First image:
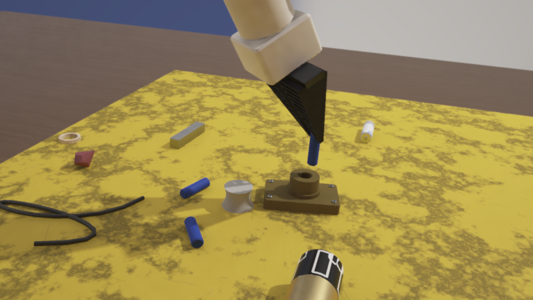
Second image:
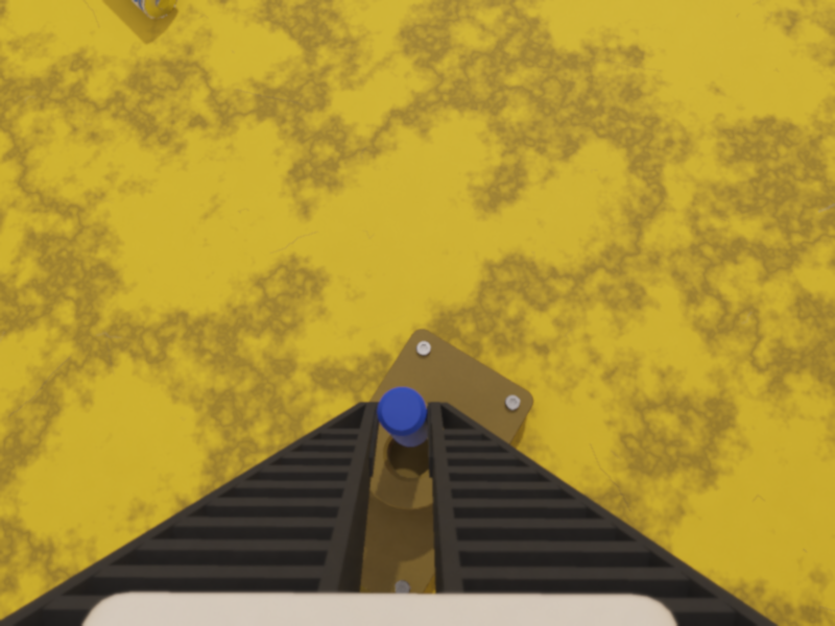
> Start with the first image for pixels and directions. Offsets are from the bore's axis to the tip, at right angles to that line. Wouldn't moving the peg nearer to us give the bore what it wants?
Yes

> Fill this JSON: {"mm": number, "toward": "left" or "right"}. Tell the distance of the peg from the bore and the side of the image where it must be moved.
{"mm": 5.4, "toward": "left"}

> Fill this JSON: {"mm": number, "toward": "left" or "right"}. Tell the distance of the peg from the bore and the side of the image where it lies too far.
{"mm": 5.4, "toward": "right"}

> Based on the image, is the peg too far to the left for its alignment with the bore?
No
